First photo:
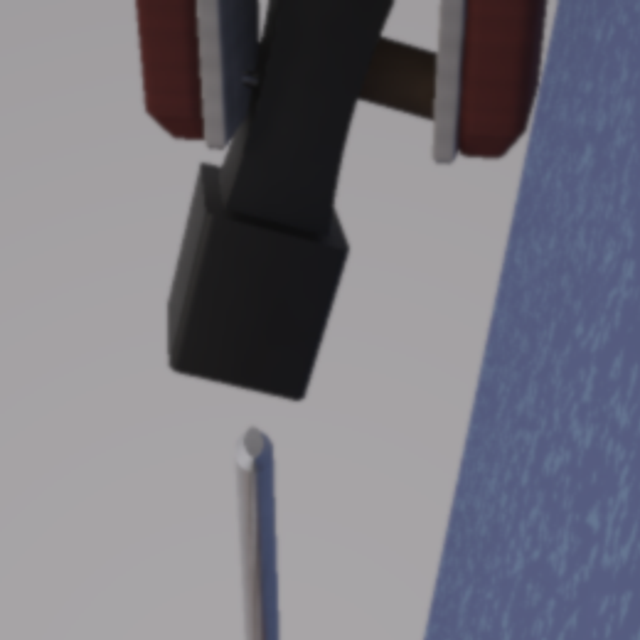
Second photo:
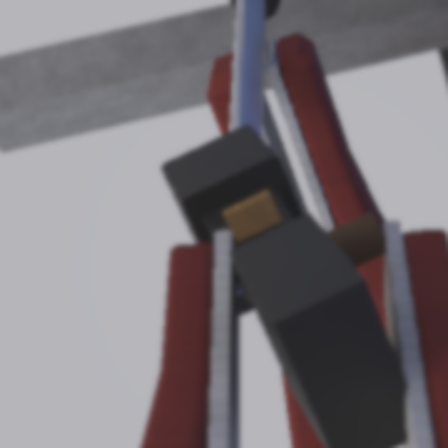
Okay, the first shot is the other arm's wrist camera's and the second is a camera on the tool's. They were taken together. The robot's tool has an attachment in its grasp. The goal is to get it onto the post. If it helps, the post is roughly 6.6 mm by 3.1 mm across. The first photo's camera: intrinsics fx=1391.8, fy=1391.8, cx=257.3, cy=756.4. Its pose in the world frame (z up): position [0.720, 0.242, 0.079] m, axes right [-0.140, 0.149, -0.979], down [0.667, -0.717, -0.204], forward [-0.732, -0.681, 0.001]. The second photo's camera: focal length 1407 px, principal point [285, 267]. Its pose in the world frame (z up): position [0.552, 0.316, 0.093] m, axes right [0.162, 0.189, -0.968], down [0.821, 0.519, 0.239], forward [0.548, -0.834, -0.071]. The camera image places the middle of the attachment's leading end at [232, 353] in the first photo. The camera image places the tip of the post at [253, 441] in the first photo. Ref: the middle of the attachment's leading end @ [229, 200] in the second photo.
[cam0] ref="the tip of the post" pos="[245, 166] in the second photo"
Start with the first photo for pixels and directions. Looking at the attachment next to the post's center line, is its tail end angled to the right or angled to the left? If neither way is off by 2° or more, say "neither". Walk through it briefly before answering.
Leading end at [232, 353]
20 mm back along its center line: [308, 70]
If it were straight, that would be at [217, 67]
The difference has a component of 91.1 px to the right
At about 15.13 px/mm, that's 91.1 / 15.13 = 6.0 mm
Its tail end leans asin(6.0 / 20) = 17° that way, so its leading end points to the left
Answer: right
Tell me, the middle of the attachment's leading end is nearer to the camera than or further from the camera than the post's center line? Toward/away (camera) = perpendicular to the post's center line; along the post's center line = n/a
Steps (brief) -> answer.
The first photo: leading end at [232, 353], post at [253, 441]
The second photo: leading end at [229, 200], post at [245, 166]
Let g be the gap along the axis, d the offset away from the first photo's camera, and s the offset to the right in the first photo
s ≈ -1.3 mm
In the first photo it looks 6.5 mm out along the axis: 0.87 g + 0.49 d = 6.5
In the second photo it looks 3.4 mm out along the axis: 0.49 g - 0.81 d - 0.32 s = 3.4
Solving: g = 7.1 mm, d = 0.6 mm
Answer: further
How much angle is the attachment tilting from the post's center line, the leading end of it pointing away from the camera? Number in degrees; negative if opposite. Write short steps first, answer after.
If it were straight, the attachment would be seen about 64° from end-on
It's seen about 71° from end-on
Its tail end leans 71 - 64 = 7° further from the camera, so its leading end points nearer to the camera
Answer: -7
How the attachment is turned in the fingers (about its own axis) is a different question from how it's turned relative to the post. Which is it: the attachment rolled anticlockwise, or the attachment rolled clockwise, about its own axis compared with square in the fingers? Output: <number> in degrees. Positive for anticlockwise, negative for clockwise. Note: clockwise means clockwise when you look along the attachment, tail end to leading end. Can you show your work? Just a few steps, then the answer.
Across its leading end, its midline runs from [166, 337] to [296, 369]
Square in the fingers, that would run from [169, 331] to [295, 376]
So it's rolled about 18° anticlockwise
Answer: 18
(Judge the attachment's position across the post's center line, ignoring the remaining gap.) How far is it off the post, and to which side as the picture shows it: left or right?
1.3 mm to the left
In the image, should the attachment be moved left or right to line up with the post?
Right
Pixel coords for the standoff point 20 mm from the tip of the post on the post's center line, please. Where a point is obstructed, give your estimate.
[242, 180]
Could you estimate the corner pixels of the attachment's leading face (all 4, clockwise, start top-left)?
[165, 307], [289, 337], [304, 404], [167, 372]
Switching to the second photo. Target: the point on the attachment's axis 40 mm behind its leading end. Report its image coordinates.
[345, 369]
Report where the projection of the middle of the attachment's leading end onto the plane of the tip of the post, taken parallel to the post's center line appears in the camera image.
[231, 165]
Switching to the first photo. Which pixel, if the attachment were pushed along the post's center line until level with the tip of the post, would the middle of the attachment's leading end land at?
[236, 438]
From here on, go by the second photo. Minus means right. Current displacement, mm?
1.4 mm
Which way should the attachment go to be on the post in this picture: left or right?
right
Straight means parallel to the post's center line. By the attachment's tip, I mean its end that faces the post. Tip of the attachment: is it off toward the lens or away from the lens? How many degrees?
Away from the lens, 12°
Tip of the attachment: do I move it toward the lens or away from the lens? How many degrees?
Toward the lens, 12°
